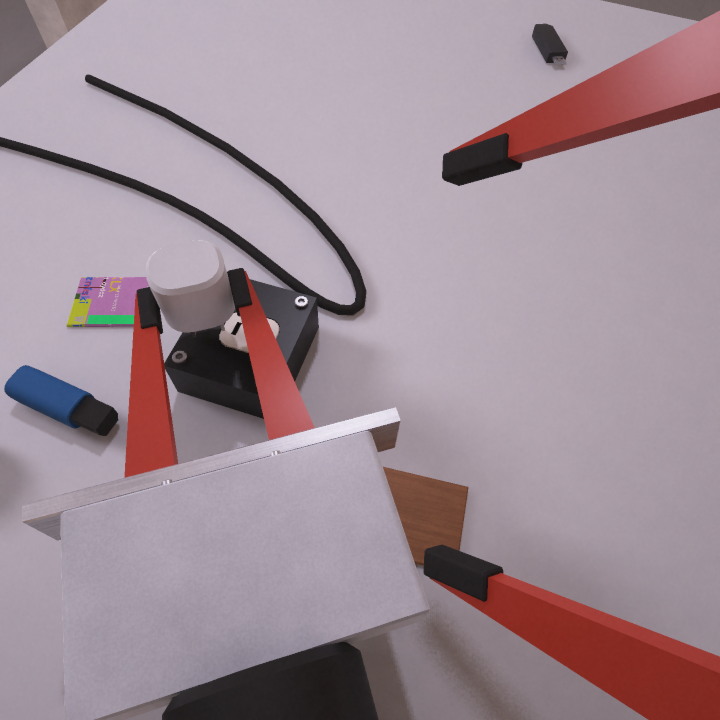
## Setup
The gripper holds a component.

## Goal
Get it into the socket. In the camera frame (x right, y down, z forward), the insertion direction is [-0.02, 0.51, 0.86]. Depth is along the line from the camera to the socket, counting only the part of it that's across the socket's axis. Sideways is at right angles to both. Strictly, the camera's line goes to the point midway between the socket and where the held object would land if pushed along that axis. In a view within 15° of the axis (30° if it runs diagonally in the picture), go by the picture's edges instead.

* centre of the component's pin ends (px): (208, 329)
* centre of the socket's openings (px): (249, 332)
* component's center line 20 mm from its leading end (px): (198, 301)
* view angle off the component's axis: 37°
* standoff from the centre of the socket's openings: 3 mm
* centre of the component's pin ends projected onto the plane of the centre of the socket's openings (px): (209, 332)
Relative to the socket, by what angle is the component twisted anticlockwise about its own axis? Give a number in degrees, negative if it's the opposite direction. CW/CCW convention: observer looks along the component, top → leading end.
35
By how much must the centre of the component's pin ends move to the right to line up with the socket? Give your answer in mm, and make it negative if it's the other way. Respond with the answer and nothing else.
17
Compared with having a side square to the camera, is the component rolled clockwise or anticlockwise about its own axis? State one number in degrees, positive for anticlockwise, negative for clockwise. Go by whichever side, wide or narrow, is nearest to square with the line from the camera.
-8
